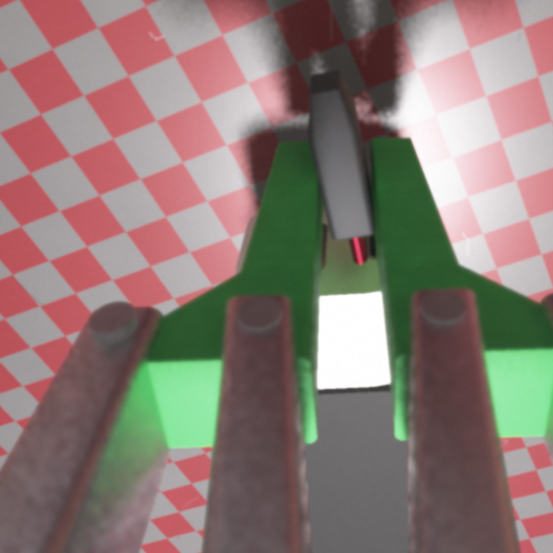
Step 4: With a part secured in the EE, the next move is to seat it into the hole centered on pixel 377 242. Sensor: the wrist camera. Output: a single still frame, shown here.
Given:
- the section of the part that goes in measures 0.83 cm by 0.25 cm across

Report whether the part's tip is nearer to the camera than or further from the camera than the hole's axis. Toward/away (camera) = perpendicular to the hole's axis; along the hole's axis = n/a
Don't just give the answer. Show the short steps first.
Tip at x=360, y=250, hole at x=377, y=242
Gap along the axis ≈ 2.7 mm
Pushed straight in, it lands at x=361, y=262
Its miss has a component of 19.2 px nearer to the camera
Scale that way ≈ 3.44 px/mm
Offset = 19.2 / 3.44 = 5.6 mm
=> nearer
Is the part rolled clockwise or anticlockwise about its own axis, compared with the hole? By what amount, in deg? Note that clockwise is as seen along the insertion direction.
2° anticlockwise
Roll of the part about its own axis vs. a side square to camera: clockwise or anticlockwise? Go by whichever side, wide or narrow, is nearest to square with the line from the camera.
clockwise
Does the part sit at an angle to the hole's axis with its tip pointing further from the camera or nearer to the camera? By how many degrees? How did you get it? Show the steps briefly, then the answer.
If it were straight, the part would be seen about 53° from end-on
It's seen about 54° from end-on
Its tail end leans 54 - 53 = 1° further from the camera, so its tip points nearer to the camera
=> 1° nearer
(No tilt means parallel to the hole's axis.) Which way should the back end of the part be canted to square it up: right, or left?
It should be canted right.
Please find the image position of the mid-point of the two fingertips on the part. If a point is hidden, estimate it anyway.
x=346, y=172
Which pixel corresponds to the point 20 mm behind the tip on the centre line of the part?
x=338, y=148
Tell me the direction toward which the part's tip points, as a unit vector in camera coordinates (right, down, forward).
[0.18, 0.88, 0.44]
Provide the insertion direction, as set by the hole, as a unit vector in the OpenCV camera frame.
[0.09, 0.88, 0.46]
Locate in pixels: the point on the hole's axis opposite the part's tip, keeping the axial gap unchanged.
x=376, y=230
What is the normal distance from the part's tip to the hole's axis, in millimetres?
6.4
